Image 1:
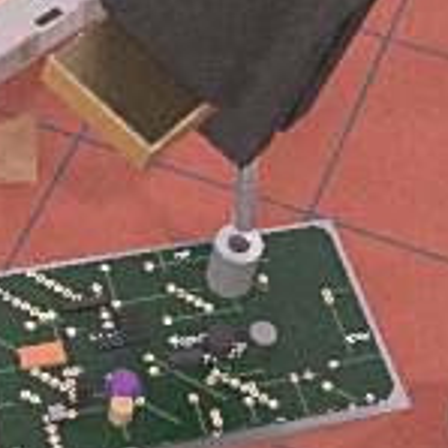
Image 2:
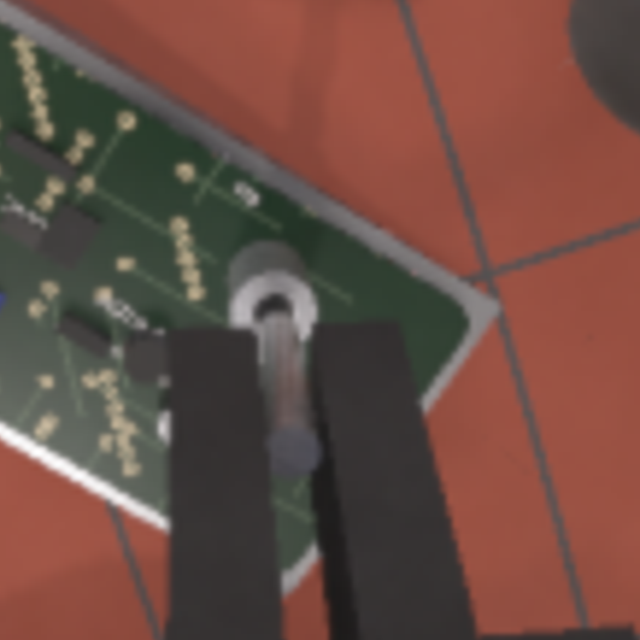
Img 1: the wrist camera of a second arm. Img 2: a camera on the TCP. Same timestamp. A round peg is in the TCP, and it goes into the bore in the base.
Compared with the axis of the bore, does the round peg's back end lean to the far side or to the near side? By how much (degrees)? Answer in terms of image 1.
far side, 2°

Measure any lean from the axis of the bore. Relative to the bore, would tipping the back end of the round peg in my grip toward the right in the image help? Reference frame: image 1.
Yes

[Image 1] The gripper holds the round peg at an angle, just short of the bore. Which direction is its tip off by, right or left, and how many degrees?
Right, 9 degrees
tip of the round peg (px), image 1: (244, 224)
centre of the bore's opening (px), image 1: (239, 243)
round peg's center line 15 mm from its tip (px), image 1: (246, 177)
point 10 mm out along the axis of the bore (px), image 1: (247, 215)
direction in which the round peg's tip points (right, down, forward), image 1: [0.00, 0.65, 0.76]
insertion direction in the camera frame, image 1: [-0.15, 0.59, 0.79]
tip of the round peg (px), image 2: (277, 332)
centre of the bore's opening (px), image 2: (273, 313)
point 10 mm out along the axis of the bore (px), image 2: (279, 342)
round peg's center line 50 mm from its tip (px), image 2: (290, 445)
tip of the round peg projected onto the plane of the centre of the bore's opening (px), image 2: (273, 313)
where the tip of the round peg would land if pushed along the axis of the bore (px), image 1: (239, 243)

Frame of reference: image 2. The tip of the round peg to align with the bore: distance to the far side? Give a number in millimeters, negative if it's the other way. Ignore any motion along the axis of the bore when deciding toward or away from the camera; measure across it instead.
0
